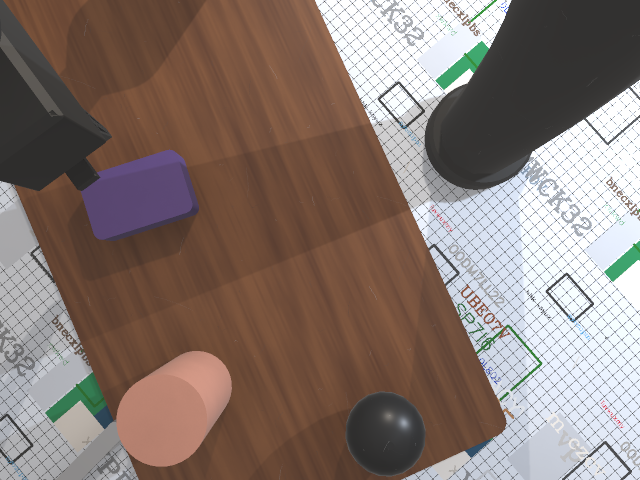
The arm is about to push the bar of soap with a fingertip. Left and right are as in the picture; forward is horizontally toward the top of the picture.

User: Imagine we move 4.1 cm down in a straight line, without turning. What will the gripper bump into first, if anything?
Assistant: Nothing
